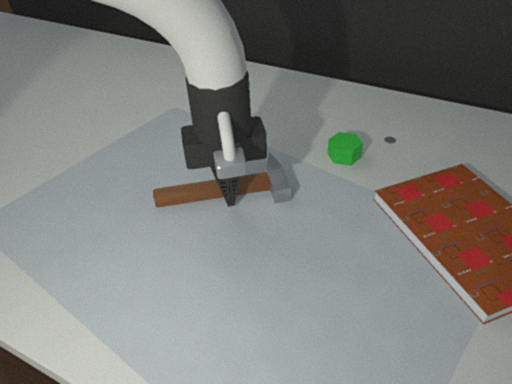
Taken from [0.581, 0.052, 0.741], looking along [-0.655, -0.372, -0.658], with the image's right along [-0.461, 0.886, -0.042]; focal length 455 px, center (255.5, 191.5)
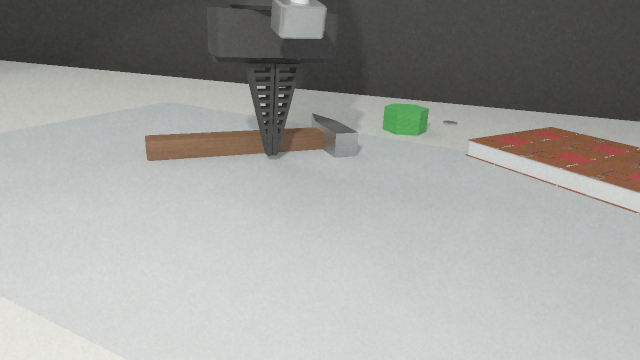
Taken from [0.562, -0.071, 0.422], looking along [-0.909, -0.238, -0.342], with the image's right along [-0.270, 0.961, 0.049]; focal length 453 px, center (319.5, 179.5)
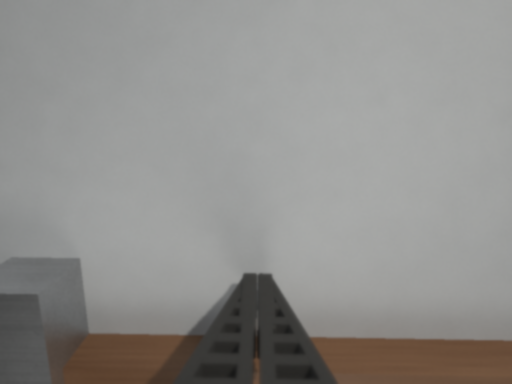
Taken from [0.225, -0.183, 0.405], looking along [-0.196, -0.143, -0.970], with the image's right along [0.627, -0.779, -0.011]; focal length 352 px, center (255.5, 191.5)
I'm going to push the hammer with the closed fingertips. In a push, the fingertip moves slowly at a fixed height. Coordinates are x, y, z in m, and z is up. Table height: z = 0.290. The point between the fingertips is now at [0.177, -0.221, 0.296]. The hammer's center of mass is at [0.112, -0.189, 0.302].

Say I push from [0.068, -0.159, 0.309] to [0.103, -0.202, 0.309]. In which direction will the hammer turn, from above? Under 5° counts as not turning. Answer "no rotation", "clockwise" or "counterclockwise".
counterclockwise
